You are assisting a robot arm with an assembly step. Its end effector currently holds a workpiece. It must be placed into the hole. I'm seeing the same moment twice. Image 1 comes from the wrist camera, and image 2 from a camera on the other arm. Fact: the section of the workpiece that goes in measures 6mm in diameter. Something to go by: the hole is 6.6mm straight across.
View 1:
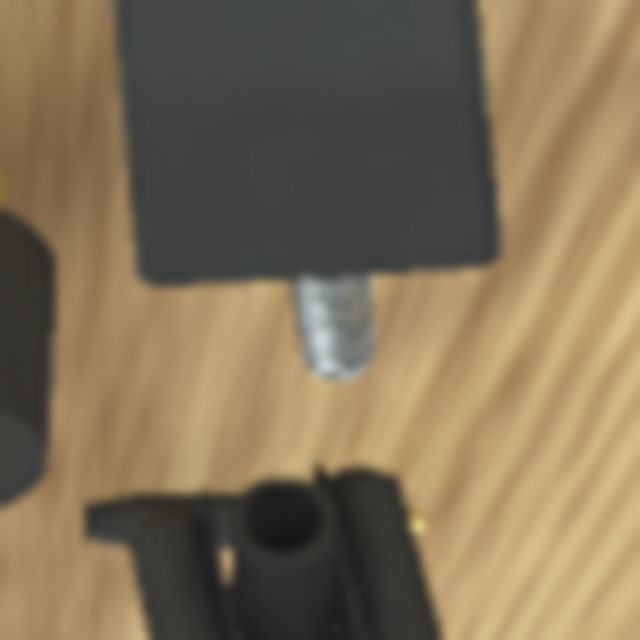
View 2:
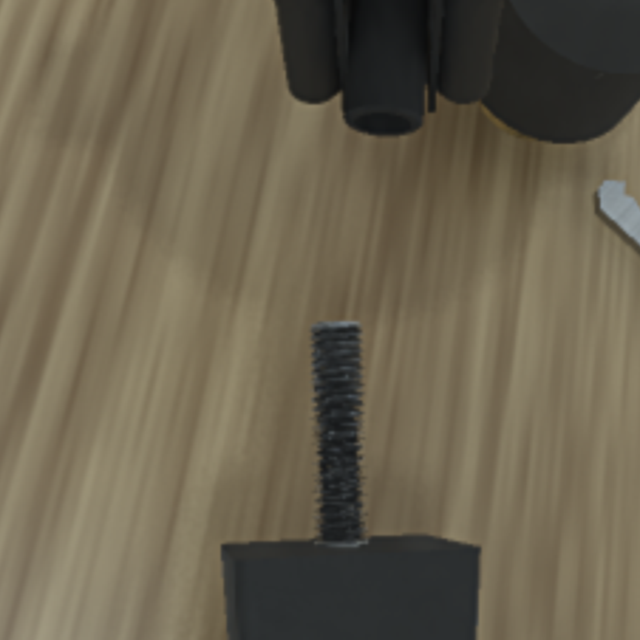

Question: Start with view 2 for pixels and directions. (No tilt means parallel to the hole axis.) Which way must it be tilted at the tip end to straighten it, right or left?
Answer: right
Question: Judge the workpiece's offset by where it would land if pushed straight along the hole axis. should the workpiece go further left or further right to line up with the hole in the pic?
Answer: further right
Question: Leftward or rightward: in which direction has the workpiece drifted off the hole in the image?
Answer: Leftward
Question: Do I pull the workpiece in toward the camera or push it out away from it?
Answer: Push it out away from the camera, 1.0 mm.
